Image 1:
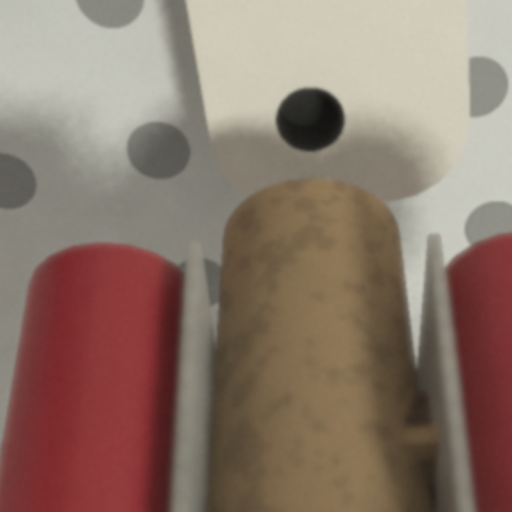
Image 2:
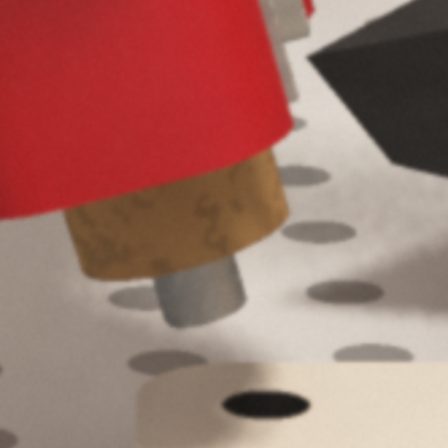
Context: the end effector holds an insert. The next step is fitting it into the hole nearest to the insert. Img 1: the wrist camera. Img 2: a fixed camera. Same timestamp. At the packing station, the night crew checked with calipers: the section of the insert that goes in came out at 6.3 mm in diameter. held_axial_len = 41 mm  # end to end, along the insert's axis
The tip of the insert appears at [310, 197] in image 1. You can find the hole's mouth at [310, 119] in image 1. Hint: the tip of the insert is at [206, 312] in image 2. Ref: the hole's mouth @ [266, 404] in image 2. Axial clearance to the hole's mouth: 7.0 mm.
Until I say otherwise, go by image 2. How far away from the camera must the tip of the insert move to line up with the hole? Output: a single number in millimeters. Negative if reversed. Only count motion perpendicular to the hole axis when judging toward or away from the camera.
-0.6

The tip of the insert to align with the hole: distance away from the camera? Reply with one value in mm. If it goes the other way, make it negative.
-0.6

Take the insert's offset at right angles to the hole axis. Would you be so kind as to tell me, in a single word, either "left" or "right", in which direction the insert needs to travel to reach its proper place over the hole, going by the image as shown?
right

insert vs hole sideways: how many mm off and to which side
4.4 mm, left

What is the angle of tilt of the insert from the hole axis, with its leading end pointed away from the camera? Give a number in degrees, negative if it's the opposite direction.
-2

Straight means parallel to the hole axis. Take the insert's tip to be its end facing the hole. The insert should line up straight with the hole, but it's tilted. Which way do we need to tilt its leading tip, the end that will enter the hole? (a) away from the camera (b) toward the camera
a

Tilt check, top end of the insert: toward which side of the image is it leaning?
Left

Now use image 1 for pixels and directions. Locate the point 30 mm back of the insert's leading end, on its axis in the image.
[318, 477]

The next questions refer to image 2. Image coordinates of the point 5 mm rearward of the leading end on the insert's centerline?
[187, 249]

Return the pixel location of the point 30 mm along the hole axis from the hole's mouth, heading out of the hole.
[270, 10]

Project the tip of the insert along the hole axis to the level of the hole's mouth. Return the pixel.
[206, 401]

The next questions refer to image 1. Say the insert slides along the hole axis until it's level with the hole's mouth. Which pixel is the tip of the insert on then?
[308, 162]

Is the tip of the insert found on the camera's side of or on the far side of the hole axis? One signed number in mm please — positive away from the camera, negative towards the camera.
+4.4

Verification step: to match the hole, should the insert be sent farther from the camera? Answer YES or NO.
NO
